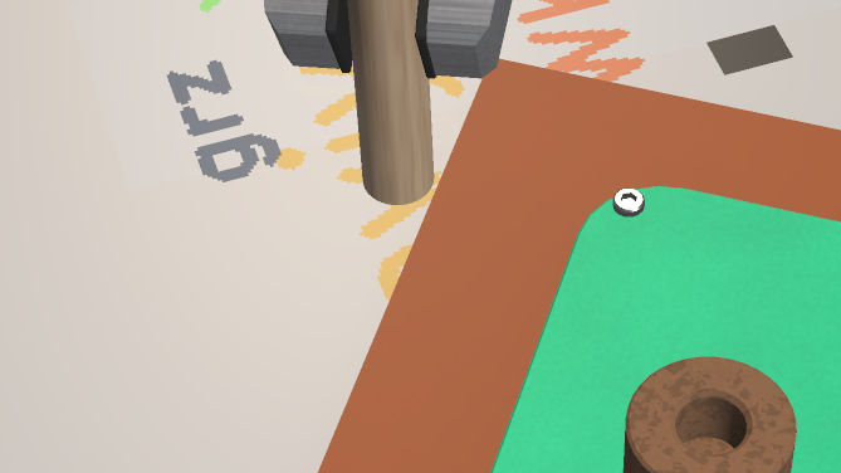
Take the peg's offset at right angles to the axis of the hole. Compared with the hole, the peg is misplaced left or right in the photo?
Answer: Left
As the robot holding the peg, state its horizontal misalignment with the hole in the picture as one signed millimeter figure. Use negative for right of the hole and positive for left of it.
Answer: +35.6 mm
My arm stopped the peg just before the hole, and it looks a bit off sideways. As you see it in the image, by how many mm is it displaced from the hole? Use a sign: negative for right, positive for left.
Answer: +35.6 mm
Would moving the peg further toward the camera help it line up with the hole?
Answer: Yes
